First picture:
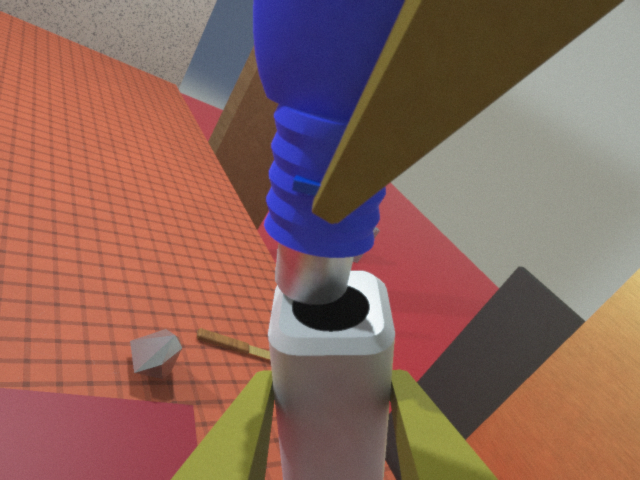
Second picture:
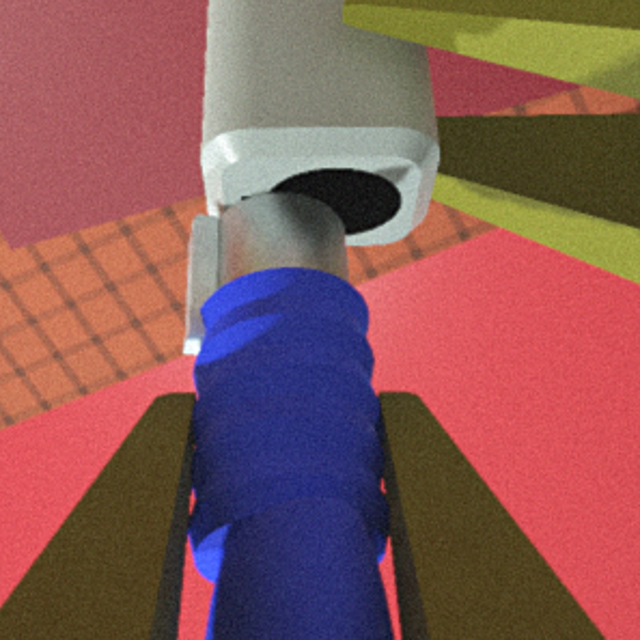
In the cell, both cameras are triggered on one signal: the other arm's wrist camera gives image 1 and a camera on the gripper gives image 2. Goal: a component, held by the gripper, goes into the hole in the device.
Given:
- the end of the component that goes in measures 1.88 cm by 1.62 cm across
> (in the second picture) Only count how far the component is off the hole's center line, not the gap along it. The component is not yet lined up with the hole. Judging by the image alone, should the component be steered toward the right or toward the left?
Toward the right
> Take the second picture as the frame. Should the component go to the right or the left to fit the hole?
It should go to the right.
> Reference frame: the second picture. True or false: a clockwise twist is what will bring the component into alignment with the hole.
False
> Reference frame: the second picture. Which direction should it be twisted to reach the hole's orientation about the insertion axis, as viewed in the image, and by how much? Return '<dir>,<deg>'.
counterclockwise,12.0
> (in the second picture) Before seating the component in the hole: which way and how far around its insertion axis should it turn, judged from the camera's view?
counterclockwise 12.0°
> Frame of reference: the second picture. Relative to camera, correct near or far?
Near
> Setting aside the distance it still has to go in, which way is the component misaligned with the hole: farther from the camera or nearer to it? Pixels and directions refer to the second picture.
Farther
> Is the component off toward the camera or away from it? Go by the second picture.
away
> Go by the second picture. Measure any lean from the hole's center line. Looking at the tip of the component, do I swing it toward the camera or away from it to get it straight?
Toward
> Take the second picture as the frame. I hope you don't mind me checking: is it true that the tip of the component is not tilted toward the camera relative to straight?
Yes
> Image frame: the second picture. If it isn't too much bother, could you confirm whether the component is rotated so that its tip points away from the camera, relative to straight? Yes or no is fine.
Yes
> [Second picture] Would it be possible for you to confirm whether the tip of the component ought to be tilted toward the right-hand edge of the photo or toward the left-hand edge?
It ought to be tilted toward the right-hand edge.
